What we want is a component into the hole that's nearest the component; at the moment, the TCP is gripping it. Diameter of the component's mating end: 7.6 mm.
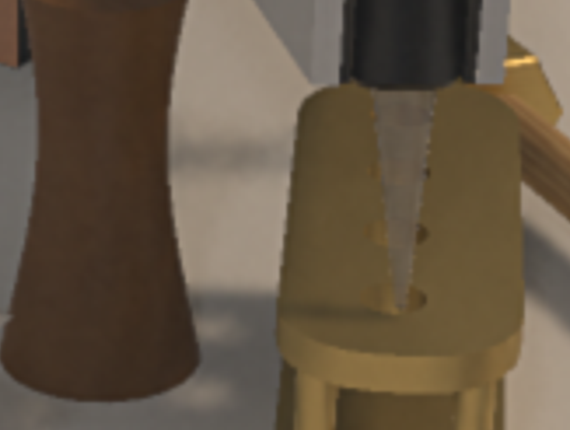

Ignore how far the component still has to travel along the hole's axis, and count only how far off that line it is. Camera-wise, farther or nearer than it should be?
Nearer
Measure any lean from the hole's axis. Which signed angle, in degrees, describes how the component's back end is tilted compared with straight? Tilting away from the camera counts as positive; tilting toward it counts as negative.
+14°
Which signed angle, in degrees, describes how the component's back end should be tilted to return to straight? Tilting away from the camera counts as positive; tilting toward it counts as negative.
-14°
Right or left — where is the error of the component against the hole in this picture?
Right
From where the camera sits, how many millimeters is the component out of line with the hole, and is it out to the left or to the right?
0.9 mm, to the right
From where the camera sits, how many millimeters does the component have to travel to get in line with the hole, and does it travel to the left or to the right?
0.9 mm, to the left
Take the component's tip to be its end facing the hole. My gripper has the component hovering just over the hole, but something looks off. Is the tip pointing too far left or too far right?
Too far right.
